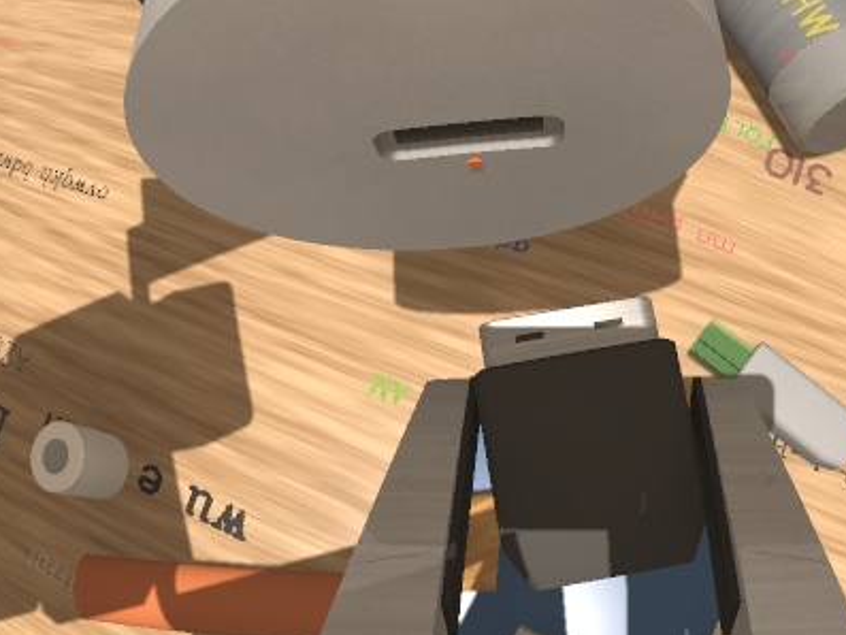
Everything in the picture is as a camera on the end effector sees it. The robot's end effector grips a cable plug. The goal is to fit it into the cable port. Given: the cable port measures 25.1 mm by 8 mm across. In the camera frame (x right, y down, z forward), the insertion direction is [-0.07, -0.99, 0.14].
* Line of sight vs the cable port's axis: 59°
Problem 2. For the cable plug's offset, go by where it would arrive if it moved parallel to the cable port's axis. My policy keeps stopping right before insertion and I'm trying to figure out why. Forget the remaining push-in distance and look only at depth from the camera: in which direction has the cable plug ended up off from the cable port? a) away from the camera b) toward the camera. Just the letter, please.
a
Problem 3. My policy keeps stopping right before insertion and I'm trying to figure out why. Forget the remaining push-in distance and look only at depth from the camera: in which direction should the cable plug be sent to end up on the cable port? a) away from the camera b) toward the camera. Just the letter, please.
b
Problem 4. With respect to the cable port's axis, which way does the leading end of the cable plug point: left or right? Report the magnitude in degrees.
Left, 6°
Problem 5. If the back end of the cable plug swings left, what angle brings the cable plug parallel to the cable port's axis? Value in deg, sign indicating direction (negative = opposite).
+6
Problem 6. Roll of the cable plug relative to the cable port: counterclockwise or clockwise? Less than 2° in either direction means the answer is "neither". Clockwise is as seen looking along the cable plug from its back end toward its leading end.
neither
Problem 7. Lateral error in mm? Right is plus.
11.5 mm
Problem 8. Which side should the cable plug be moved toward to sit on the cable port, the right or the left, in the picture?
left
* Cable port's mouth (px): [469, 137]
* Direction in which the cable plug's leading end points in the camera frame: [-0.17, -0.98, 0.12]
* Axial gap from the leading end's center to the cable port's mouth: 20.9 mm
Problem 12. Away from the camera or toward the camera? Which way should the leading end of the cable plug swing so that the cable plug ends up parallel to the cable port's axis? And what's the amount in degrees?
Away, 1°
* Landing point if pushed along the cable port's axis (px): [554, 183]
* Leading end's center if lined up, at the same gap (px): [474, 284]
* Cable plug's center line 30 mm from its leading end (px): [603, 526]
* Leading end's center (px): [565, 315]
